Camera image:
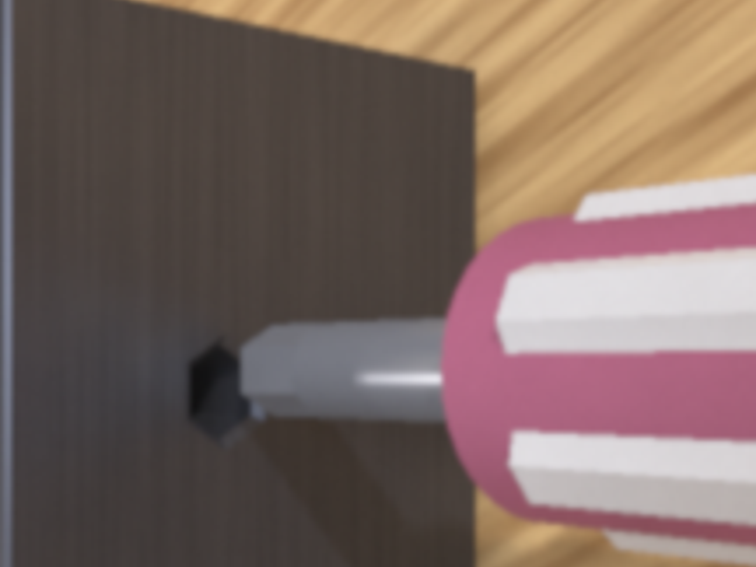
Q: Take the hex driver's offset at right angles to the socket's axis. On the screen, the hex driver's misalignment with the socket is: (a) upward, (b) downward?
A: (a) upward

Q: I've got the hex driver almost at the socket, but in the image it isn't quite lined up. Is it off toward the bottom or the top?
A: top

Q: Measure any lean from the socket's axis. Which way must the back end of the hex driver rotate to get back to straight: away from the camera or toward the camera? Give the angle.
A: Away from the camera, 5°

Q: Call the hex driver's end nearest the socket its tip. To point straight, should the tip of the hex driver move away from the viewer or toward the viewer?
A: toward

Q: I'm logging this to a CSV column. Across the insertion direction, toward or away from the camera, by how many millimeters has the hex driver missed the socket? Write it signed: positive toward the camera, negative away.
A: -2.7

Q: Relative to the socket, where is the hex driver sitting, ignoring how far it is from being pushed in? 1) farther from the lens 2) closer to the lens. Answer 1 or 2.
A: 1
